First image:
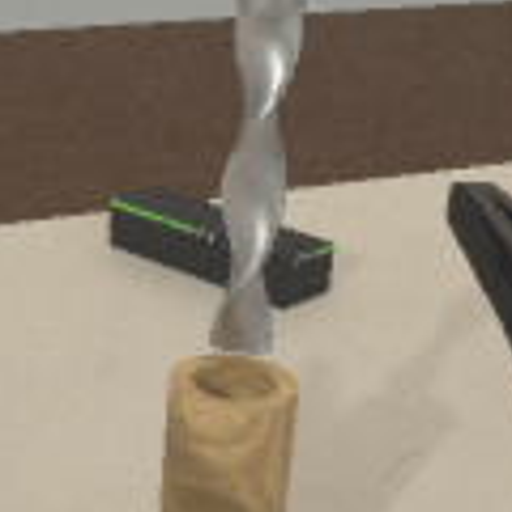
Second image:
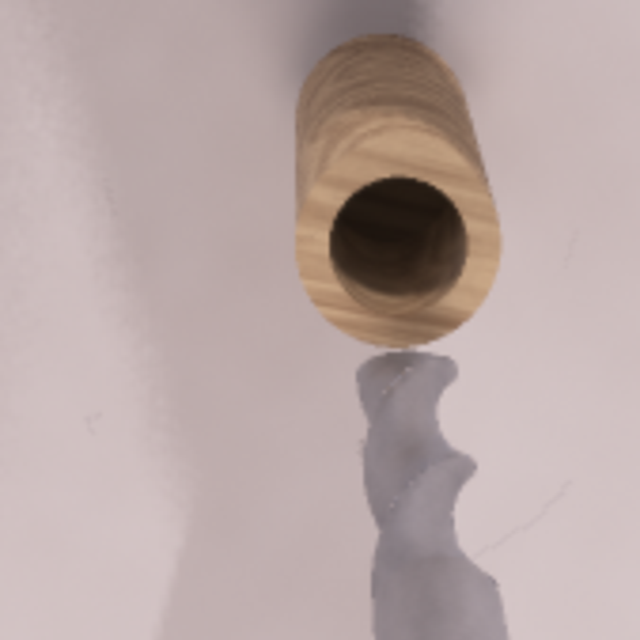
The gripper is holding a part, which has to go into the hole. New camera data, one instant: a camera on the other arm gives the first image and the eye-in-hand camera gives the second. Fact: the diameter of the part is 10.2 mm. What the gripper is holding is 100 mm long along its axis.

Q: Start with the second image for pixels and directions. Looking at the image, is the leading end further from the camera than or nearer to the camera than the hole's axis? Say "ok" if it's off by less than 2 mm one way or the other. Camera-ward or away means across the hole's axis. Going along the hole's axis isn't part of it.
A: further

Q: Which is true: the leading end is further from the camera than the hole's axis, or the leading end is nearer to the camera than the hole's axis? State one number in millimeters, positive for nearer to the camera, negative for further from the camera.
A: -12.4

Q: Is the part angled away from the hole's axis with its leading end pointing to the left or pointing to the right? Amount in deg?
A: 0.0°

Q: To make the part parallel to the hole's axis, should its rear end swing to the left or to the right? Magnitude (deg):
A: 0.0°
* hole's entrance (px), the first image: (233, 380)
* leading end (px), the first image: (239, 347)
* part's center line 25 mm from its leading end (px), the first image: (252, 201)
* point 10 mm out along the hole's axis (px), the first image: (239, 321)
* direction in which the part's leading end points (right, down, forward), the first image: [-0.04, 0.93, 0.35]
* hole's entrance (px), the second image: (398, 247)
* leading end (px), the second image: (407, 373)
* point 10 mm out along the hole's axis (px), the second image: (402, 278)
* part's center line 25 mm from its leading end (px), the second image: (419, 467)
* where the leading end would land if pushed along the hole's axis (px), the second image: (407, 372)
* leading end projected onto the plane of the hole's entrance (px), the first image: (239, 348)
